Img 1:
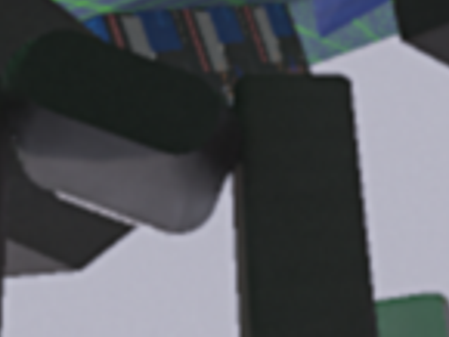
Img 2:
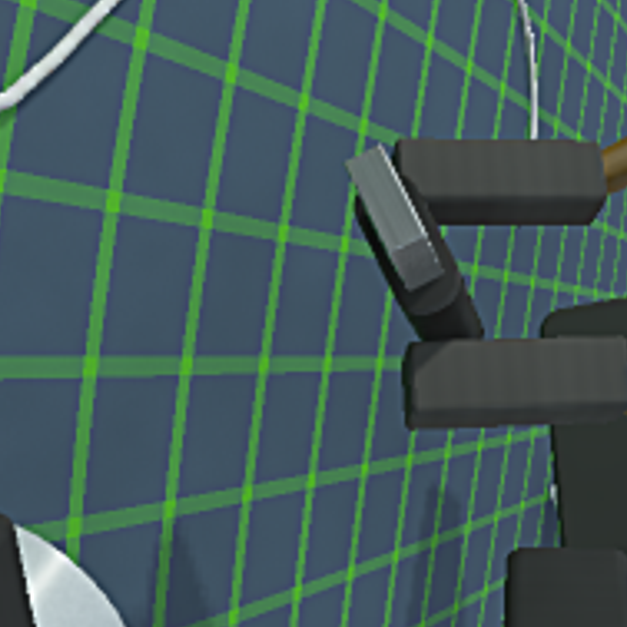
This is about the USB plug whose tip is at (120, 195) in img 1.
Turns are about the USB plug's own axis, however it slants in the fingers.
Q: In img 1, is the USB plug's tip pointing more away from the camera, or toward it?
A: Away

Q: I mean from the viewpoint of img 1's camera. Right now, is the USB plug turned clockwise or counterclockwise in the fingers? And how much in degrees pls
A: Clockwise, 21°
